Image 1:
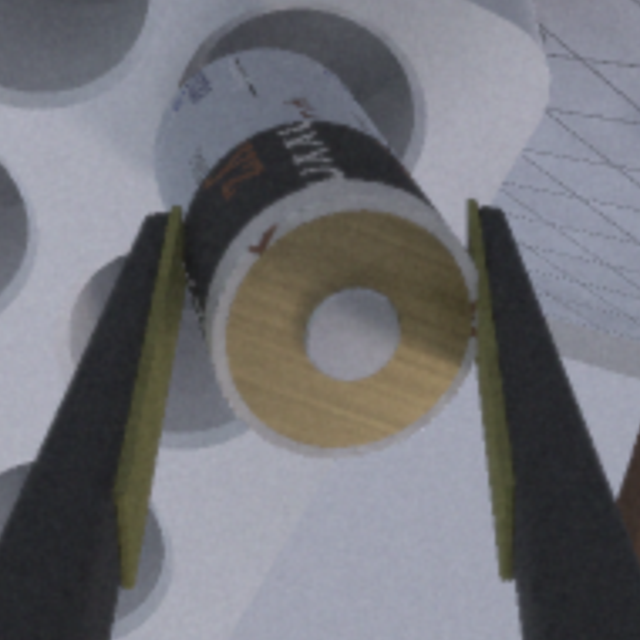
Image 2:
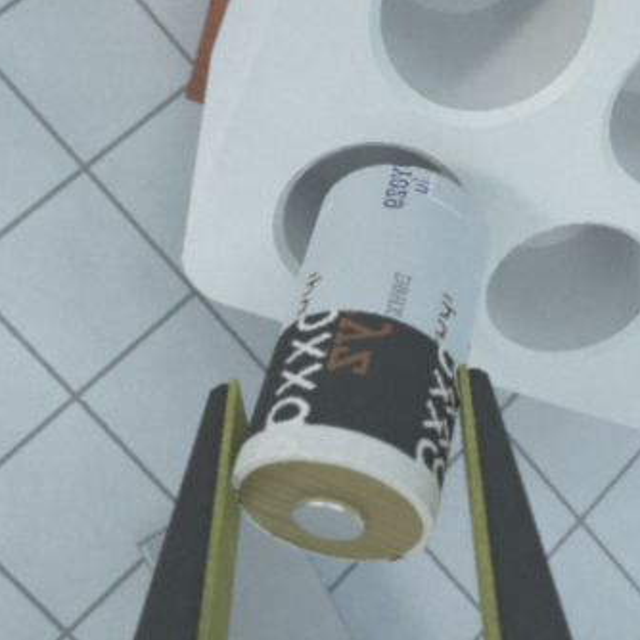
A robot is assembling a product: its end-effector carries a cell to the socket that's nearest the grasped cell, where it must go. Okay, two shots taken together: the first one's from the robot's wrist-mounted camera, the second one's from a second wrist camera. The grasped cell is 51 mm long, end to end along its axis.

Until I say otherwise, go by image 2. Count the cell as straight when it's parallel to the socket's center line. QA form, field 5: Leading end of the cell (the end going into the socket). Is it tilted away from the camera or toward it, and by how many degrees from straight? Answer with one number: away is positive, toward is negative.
-6°
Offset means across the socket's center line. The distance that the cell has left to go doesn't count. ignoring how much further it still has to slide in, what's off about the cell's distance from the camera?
it's too close
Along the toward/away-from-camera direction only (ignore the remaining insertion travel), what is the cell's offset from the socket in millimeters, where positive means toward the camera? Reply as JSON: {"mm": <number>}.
{"mm": 2.3}
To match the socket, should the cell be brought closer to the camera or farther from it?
Farther
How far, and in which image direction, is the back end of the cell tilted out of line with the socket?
14° to the left
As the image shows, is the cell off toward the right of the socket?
Yes
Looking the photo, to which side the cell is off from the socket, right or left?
Right
